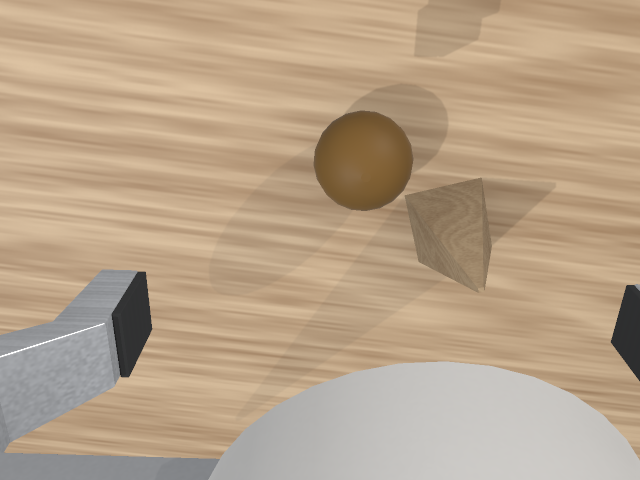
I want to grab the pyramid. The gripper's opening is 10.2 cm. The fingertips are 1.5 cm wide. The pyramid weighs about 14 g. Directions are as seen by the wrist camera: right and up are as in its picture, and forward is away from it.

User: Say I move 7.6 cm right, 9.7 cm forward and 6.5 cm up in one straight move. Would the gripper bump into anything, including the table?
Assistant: Yes

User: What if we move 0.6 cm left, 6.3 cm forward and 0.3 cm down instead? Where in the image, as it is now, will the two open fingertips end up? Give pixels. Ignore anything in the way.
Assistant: (186, 291) and (501, 300)

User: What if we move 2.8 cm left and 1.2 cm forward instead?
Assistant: (48, 295) and (475, 307)

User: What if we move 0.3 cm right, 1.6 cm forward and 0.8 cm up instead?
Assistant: (180, 260) and (596, 271)

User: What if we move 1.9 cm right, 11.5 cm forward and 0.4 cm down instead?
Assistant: (275, 280) and (522, 287)
